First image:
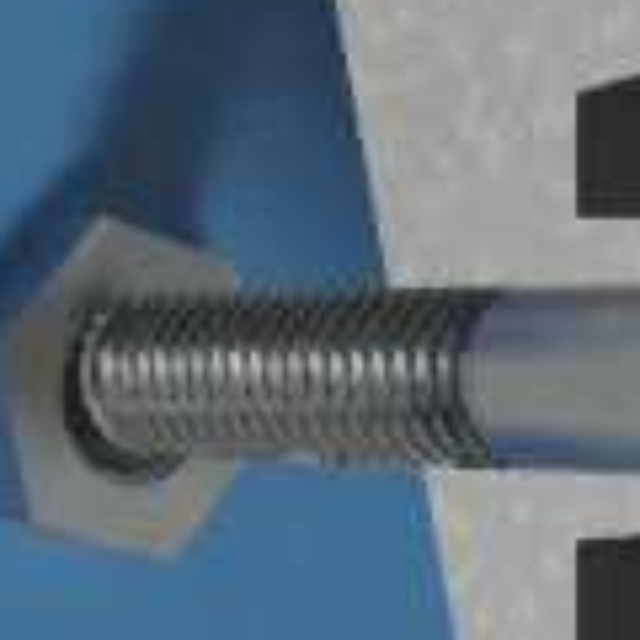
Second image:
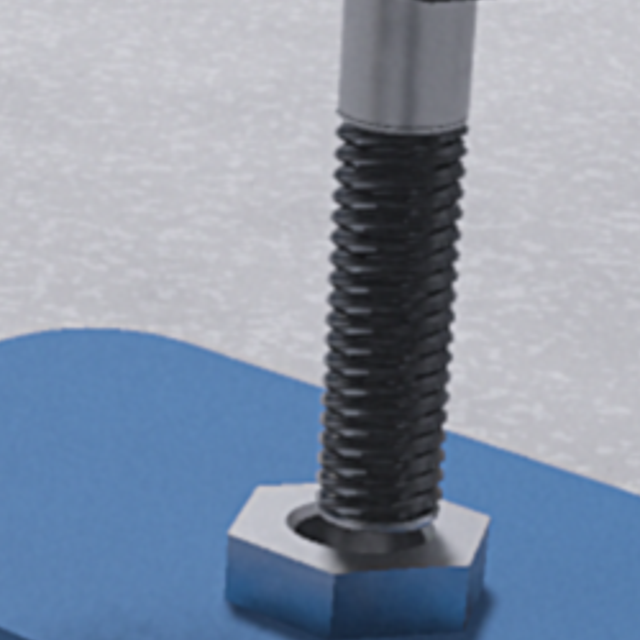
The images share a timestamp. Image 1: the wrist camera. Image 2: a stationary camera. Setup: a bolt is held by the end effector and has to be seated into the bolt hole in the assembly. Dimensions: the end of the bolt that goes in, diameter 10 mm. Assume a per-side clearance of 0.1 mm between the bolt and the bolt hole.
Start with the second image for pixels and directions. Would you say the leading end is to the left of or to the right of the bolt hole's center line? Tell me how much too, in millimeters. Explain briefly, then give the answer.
Leading end at (377, 510), bolt hole at (360, 525)
Gap along the axis ≈ 1.4 mm
Pushed straight in, it lands at (376, 527)
Its miss has a component of 16.0 px right
Scale that way ≈ 12.89 px/mm
Offset = 16.0 / 12.89 = 1.2 mm
So: Right, 1.2 mm
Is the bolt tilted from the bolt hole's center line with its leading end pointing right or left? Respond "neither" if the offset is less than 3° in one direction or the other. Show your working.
Leading end at (377, 510)
30 mm back along its center line: (402, 131)
If it were straight, that would be at (408, 128)
The difference has a component of 6.1 px left
At about 13.66 px/mm, that's 6.1 / 13.66 = 0.4 mm
Its tail end leans asin(0.4 / 30) = 1° that way, so its leading end points right
So: neither
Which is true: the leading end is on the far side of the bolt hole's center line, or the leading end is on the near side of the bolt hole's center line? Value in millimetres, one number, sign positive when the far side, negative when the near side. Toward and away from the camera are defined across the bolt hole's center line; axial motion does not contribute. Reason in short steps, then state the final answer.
The second image: leading end at (377, 510), bolt hole at (360, 525)
The first image: leading end at (141, 373), bolt hole at (137, 389)
Let g be the gap along the axis, d the offset away from the second image's camera, and s the offset to the right in the second image
s ≈ 1.2 mm
In the second image it looks 1.2 mm out along the axis: 0.94 g + 0.35 d = 1.2
In the first image it looks -1.0 mm across the axis (down is positive): 0.84 d - 0.54 s = -1.0
Solving: g = 1.4 mm, d = -0.4 mm
So: -0.4
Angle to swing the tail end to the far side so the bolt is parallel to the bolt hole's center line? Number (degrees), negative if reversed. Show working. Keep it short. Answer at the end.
If it were straight, the bolt would be seen about 70° from end-on
It's seen about 67° from end-on
Its tail end leans 70 - 67 = 3° to the near side, so its leading end points to the far side
So: 3
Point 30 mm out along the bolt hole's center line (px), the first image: (488, 409)
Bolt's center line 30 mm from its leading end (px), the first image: (511, 377)
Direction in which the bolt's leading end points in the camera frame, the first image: [-0.69, 0.02, 0.72]
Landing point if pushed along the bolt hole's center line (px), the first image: (127, 372)
